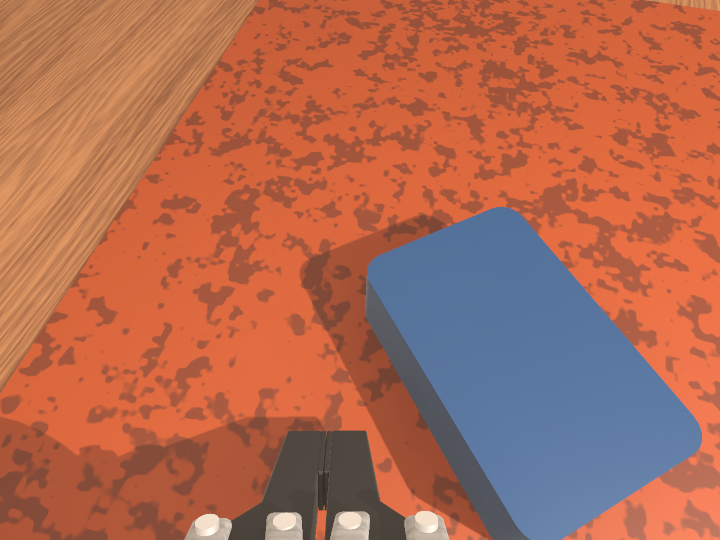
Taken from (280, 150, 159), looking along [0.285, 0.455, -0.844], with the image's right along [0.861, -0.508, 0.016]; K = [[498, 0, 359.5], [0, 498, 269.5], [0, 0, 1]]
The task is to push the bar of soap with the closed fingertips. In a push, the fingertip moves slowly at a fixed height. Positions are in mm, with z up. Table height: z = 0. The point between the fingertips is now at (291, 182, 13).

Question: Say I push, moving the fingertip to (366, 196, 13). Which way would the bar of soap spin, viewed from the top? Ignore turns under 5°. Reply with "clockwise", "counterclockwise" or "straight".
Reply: clockwise

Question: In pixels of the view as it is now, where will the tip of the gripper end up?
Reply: (502, 295)
